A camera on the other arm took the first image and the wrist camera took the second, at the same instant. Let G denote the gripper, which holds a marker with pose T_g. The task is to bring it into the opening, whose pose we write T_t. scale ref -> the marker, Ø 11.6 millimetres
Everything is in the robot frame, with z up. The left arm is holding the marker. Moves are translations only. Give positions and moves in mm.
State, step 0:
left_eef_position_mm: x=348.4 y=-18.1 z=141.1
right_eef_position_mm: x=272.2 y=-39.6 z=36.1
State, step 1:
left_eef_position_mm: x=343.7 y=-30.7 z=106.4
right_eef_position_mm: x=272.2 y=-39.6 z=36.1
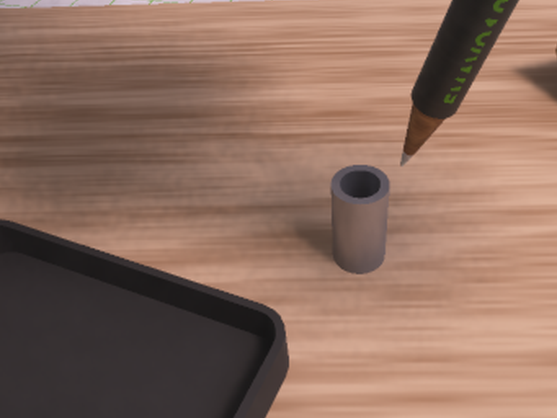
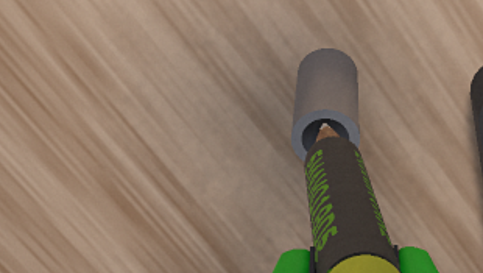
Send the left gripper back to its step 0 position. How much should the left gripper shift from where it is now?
x=4.7 y=12.6 z=34.7
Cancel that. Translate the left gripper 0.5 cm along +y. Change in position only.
x=0.0 y=5.0 z=0.0
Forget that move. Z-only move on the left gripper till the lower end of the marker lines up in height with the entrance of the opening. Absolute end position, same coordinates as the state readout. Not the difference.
x=343.7 y=-30.7 z=93.0
